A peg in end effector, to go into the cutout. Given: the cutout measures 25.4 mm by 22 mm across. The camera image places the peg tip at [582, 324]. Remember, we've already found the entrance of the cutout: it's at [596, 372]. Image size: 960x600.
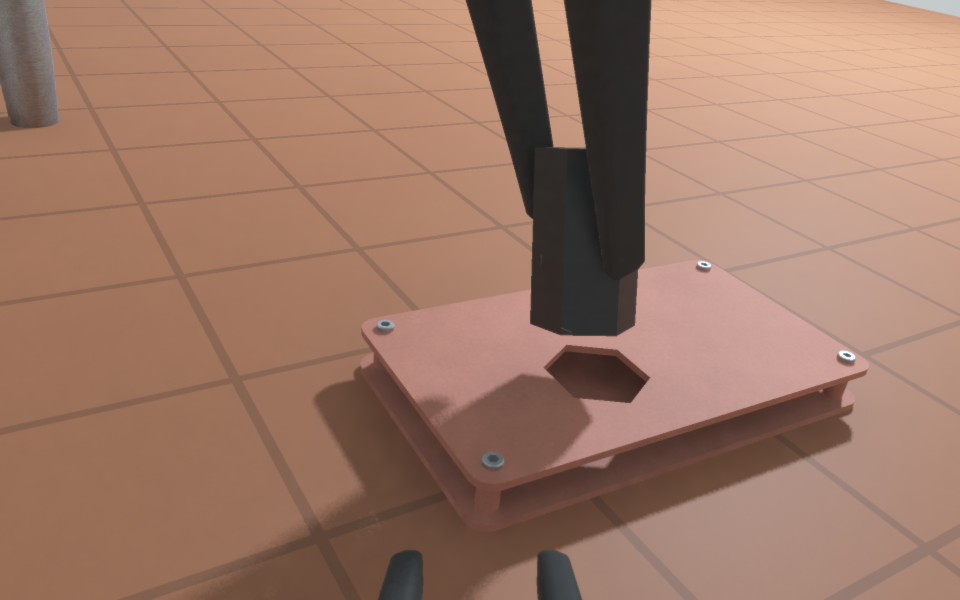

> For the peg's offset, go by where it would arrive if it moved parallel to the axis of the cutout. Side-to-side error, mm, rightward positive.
-5.4 mm

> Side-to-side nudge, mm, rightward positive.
5.4 mm

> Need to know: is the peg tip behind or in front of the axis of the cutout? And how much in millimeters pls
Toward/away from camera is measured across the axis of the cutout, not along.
3.0 mm in front

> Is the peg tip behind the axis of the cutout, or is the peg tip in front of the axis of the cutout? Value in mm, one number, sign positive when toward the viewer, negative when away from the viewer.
3.0

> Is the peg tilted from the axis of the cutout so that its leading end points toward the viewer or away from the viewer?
Toward

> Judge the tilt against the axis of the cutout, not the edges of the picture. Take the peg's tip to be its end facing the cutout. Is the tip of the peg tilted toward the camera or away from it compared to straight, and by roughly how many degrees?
Toward the camera, 16°
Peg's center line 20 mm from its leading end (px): [586, 235]
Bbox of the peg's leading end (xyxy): [532, 314, 632, 336]
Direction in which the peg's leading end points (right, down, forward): [-0.02, 0.98, 0.20]
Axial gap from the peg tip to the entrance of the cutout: 13.6 mm
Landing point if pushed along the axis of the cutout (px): [572, 374]
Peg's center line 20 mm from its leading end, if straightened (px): [598, 244]
